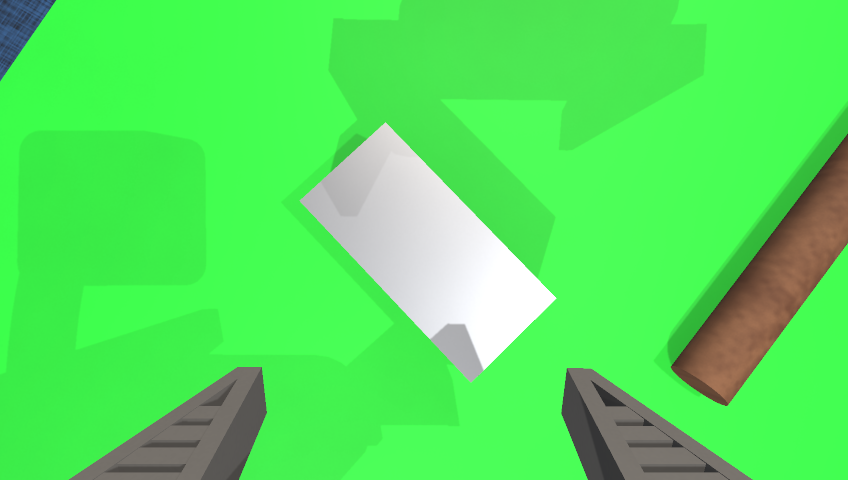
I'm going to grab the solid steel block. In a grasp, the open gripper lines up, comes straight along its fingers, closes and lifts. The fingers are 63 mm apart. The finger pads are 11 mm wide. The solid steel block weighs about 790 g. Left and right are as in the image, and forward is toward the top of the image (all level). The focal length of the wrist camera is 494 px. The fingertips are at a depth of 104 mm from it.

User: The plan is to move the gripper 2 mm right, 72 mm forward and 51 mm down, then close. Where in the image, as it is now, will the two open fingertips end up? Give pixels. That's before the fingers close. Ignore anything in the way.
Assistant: [325, 134] and [517, 136]

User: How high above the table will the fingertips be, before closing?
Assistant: 35 mm

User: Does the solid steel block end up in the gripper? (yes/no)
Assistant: no

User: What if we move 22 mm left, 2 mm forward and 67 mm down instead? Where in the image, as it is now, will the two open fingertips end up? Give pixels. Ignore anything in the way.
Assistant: [259, 344] and [441, 344]
